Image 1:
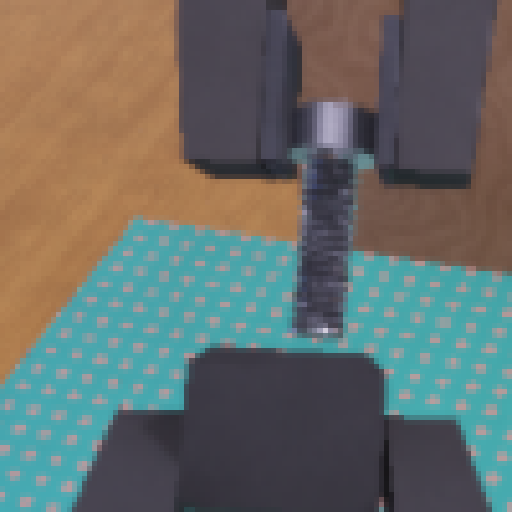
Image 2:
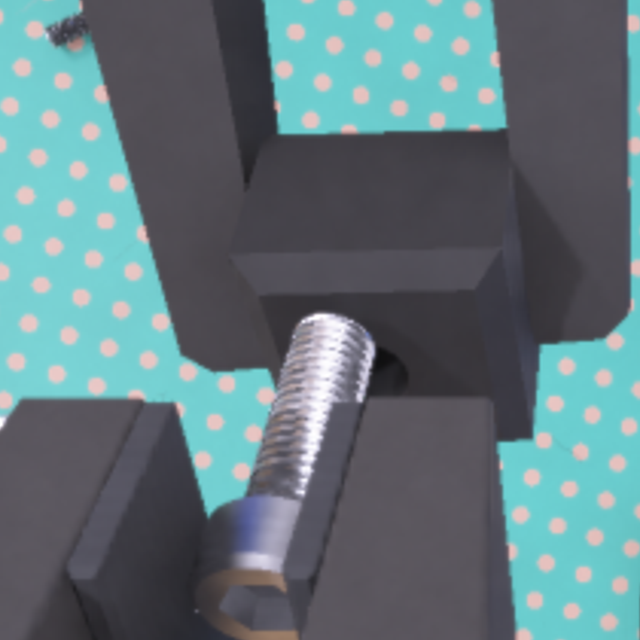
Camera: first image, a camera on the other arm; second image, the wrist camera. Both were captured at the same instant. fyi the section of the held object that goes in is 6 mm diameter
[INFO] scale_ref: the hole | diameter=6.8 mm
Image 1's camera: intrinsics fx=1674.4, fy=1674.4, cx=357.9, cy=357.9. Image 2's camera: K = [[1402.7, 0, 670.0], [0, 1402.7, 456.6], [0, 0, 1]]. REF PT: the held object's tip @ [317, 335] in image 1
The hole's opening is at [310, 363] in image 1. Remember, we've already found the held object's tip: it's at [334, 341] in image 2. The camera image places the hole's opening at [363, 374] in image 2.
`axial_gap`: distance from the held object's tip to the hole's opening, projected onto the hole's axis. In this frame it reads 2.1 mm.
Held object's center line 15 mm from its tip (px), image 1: [330, 190]
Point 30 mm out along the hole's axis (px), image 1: [328, 85]
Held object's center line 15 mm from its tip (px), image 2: [291, 502]
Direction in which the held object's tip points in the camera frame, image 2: [0.03, -0.75, 0.67]
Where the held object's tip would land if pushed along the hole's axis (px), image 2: [338, 321]
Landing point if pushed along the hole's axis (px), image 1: [315, 355]

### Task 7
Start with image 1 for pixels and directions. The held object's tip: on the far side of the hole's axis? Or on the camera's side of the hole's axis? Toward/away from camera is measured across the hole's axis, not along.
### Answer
Camera's side

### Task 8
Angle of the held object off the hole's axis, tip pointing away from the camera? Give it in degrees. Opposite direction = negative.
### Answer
1

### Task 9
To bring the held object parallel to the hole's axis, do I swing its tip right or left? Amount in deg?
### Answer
Right, 1°
